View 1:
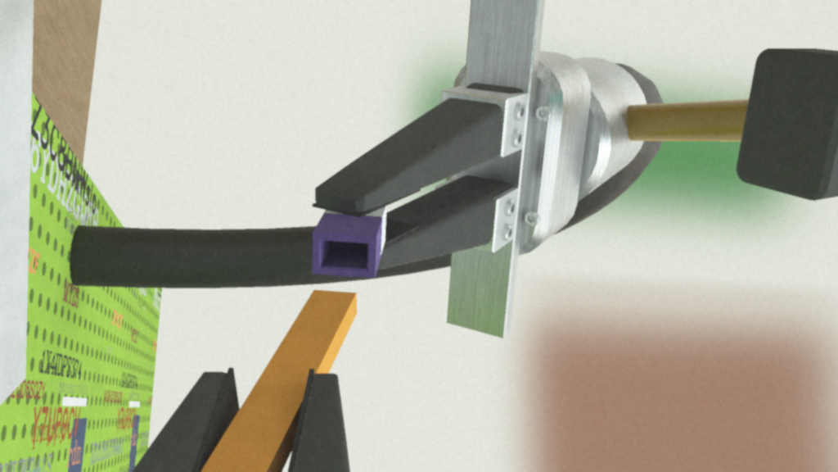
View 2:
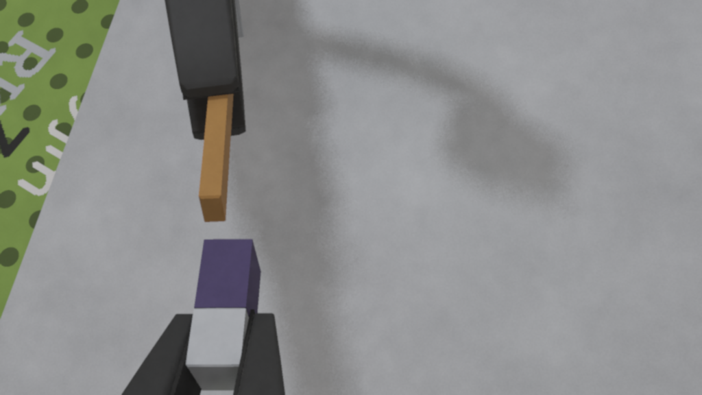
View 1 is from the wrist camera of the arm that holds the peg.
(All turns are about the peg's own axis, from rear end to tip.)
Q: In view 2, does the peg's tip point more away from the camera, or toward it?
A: toward
